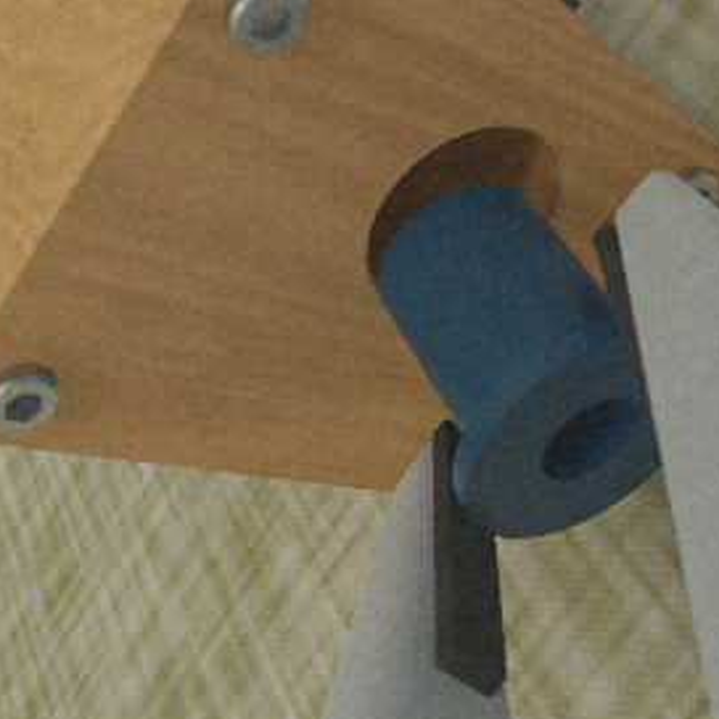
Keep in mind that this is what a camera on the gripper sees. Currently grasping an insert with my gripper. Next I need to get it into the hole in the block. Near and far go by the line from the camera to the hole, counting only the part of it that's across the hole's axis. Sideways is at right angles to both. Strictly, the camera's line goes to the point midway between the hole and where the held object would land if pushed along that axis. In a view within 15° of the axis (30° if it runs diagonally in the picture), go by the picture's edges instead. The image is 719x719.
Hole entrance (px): [470, 222]
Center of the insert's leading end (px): [459, 255]
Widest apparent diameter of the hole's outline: 220 px
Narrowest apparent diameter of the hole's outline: 143 px
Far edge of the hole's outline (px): [511, 276]
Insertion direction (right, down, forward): [-0.45, -0.51, 0.73]
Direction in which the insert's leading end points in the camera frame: [-0.44, -0.54, 0.72]
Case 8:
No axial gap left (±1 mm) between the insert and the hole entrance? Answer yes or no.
Yes
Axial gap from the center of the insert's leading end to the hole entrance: 0.4 mm
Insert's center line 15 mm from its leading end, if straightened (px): [546, 369]
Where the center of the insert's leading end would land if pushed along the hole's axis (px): [457, 253]
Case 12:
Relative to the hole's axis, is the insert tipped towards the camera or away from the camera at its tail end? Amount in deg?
Away, 0.8°
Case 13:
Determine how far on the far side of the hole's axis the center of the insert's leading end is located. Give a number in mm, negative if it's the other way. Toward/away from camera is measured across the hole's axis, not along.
2.2
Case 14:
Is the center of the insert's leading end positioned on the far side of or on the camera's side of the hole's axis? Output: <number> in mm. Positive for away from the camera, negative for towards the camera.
2.2
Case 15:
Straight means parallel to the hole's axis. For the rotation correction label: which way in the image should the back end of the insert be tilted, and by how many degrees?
Right, 1.6°
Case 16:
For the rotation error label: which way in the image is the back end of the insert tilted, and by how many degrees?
Left, 1.6°
